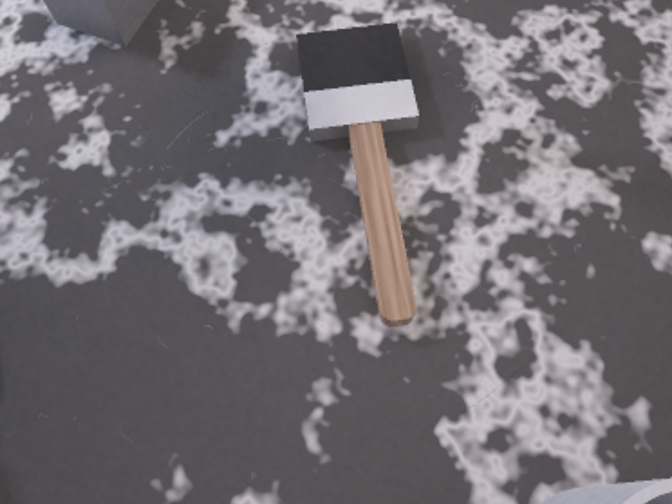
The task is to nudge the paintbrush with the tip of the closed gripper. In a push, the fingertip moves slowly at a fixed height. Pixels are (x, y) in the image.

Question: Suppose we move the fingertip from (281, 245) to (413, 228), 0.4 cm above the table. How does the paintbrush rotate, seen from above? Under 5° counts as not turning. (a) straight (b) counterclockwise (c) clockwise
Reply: b

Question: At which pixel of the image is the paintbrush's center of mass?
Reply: (363, 125)

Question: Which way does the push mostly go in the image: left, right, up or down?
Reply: right
